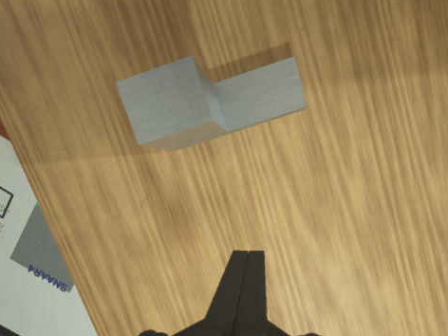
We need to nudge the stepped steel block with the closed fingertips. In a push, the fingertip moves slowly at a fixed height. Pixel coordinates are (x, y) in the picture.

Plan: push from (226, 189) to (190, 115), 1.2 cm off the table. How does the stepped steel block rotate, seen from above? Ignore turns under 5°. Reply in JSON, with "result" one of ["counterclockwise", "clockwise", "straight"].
{"result": "clockwise"}
